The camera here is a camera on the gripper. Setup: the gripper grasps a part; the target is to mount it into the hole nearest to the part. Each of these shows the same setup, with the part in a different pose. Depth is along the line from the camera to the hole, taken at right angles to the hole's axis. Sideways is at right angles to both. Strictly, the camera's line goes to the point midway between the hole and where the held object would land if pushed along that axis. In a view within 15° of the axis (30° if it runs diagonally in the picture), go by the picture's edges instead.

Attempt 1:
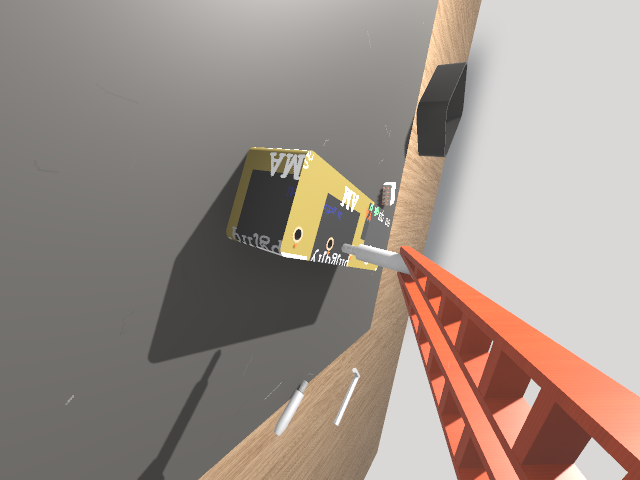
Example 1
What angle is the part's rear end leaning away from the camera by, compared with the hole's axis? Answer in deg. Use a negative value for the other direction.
0
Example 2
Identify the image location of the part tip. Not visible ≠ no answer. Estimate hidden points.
(343,247)
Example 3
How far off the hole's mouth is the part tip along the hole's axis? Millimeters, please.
9.3 mm

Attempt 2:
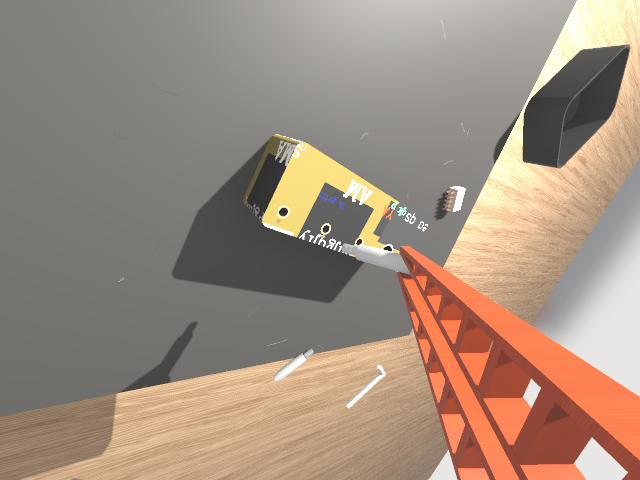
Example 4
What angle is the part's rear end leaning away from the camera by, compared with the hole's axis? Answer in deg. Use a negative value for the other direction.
17
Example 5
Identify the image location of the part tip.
(343,247)
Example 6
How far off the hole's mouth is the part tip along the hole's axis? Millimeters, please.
26.8 mm

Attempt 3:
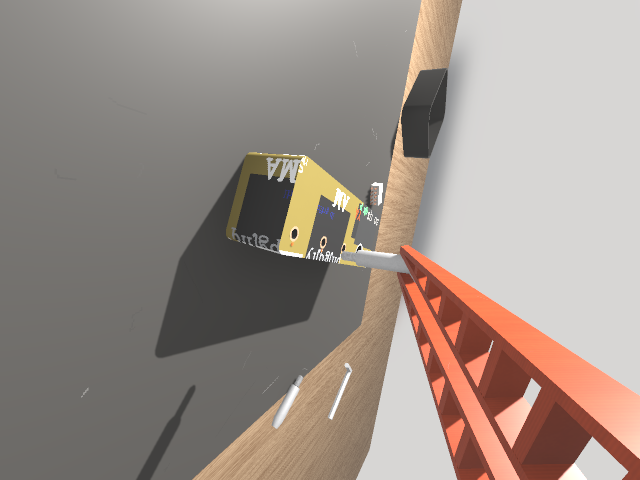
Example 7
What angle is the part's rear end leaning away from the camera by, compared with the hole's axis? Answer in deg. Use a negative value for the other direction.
-4
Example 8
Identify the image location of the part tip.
(342,255)
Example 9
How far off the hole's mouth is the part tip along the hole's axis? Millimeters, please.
18.6 mm

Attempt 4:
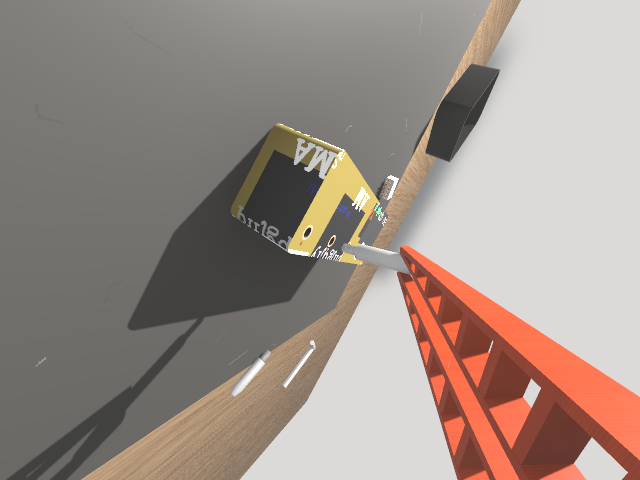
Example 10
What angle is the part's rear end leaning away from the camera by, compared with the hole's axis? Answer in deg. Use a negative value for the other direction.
-9
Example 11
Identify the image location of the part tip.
(343,247)
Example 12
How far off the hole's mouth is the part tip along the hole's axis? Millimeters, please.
8.0 mm

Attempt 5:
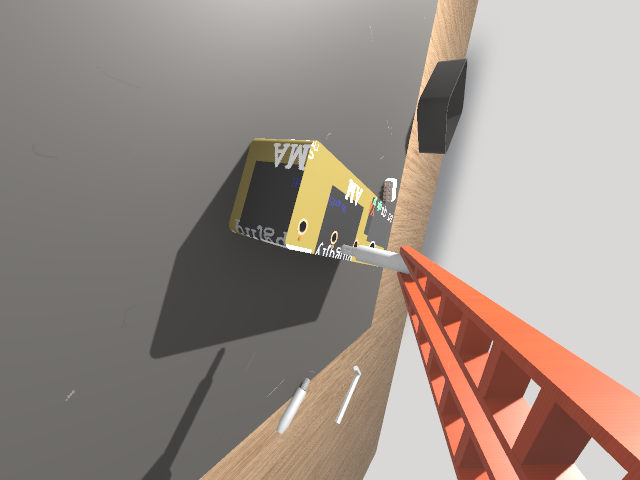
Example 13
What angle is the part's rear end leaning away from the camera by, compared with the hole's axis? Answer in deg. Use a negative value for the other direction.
2
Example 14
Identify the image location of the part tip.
(341,248)
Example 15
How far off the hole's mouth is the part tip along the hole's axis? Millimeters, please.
7.0 mm

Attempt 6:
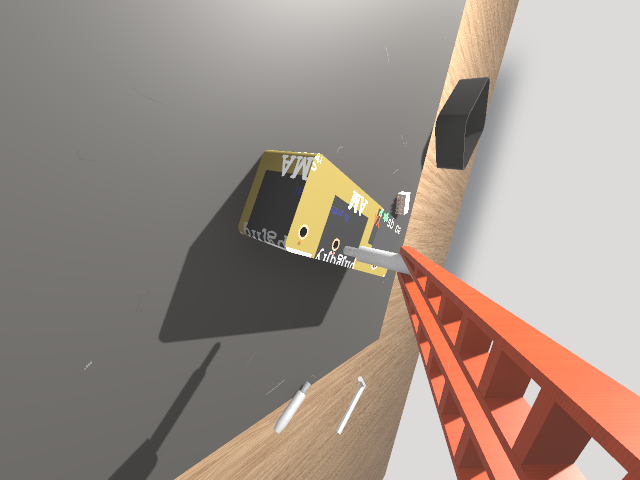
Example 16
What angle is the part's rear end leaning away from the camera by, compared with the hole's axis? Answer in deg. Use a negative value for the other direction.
-1
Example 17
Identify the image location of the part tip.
(344,250)
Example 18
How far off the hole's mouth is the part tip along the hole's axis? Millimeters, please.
9.6 mm

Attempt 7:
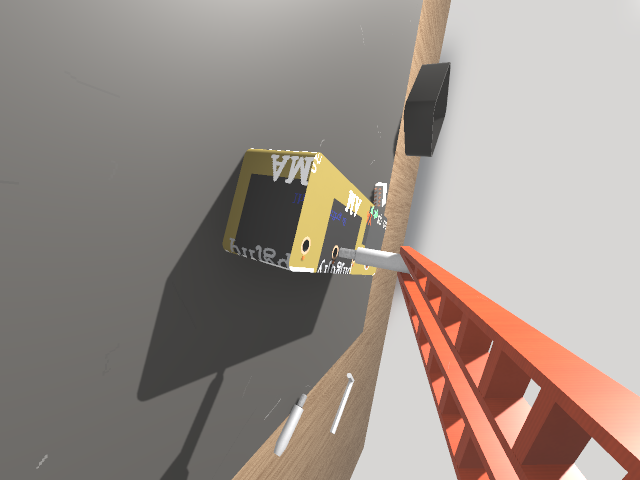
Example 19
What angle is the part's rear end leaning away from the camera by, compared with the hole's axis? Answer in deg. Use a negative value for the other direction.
7
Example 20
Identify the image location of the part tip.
(339,251)
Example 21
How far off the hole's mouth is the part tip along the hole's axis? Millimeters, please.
1.6 mm

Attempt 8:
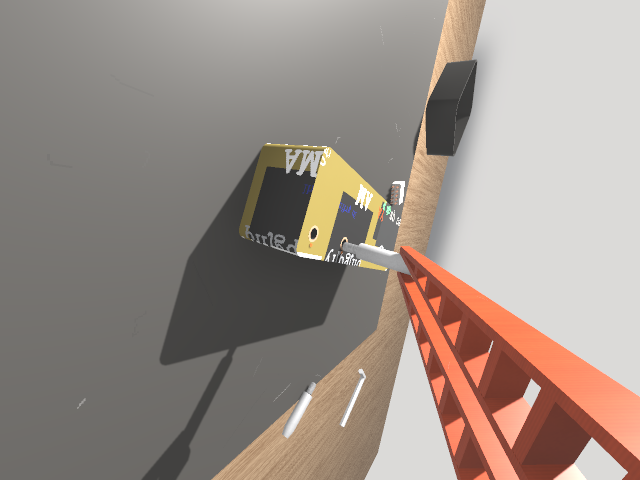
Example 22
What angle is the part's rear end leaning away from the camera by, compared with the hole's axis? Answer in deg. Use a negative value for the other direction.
-1
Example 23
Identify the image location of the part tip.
(343,246)
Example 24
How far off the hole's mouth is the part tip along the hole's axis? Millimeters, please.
0.2 mm
